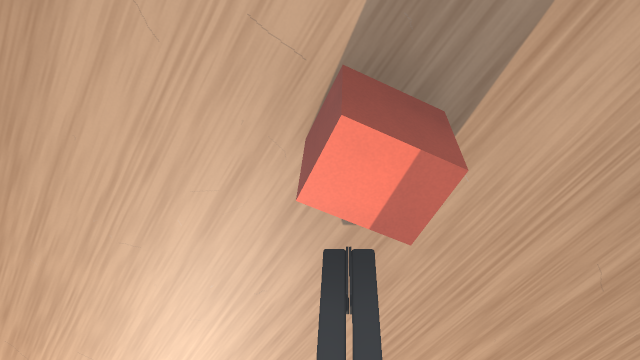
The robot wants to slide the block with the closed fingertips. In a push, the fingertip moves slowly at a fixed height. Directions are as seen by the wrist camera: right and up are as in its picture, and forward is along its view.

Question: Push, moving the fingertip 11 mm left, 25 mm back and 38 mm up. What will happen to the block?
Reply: It slides, and turns clockwise by about 30° (seen from above).

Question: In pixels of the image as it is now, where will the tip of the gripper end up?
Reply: [318, 145]

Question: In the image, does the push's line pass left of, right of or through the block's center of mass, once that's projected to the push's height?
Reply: Left of it

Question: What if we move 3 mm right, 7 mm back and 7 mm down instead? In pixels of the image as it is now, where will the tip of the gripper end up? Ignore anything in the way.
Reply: [358, 279]
